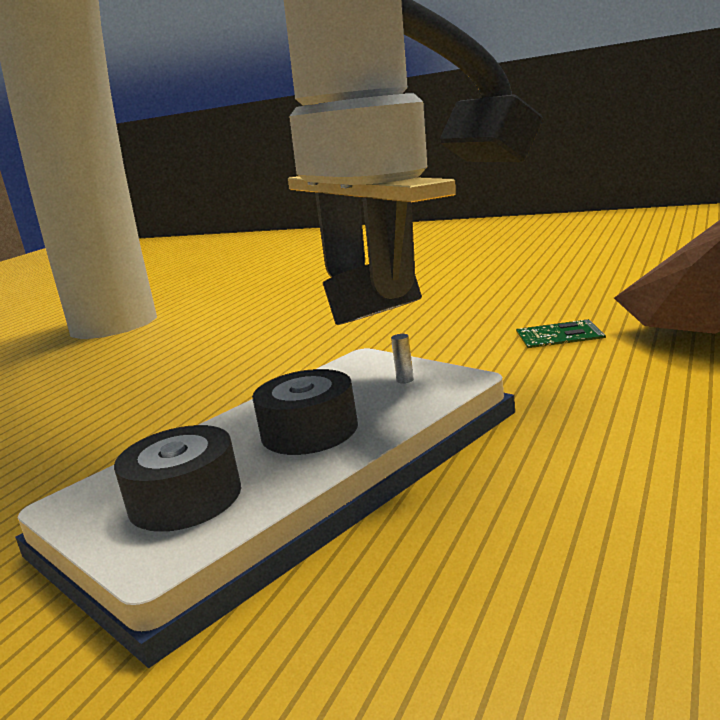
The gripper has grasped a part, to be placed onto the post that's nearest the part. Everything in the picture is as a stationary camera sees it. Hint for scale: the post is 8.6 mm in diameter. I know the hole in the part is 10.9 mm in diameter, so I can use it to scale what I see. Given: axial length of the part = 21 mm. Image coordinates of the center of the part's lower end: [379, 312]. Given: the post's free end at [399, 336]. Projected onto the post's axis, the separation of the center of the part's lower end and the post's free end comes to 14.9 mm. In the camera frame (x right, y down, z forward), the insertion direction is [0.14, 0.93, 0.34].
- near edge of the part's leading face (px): [375, 311]
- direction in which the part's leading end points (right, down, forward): [0.30, 0.95, 0.03]
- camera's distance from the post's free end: 34.4 cm
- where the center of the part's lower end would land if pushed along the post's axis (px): [383, 342]

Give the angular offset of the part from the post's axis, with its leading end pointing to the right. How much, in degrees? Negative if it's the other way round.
10

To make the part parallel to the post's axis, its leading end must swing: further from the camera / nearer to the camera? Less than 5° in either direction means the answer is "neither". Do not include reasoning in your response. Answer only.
further

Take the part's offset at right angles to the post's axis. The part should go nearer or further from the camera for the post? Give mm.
Further, 5 mm.
